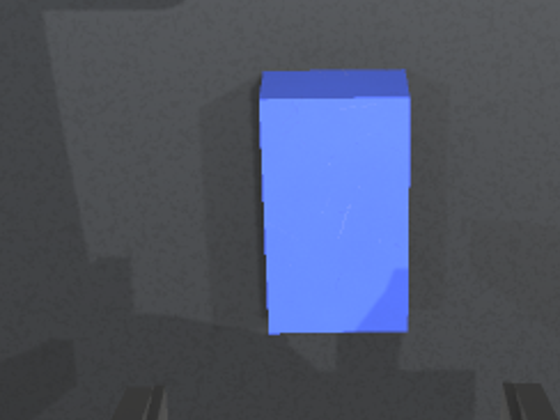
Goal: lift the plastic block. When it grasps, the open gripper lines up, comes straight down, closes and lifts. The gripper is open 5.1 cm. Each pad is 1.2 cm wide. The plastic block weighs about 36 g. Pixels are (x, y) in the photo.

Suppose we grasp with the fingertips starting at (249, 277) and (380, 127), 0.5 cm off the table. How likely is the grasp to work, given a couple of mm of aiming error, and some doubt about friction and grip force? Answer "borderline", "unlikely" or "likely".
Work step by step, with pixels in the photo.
Way in: a finger hits the plastic block at (406, 160).
Answer: unlikely
